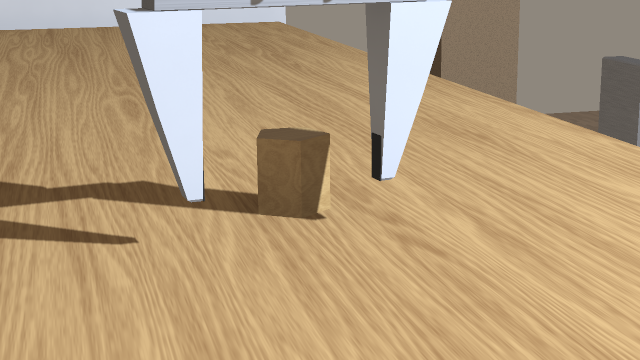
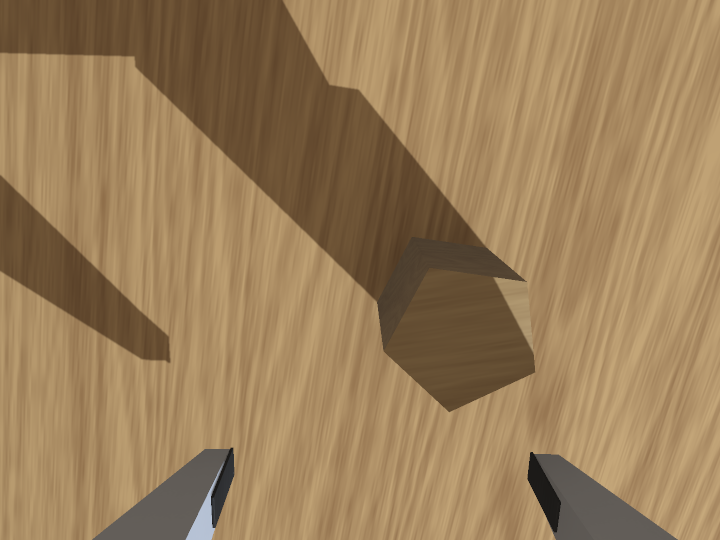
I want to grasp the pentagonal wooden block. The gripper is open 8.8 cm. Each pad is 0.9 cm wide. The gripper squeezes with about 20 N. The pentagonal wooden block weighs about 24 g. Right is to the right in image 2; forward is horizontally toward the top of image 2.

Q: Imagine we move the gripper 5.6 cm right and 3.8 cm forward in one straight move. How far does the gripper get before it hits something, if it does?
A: About 5.8 cm
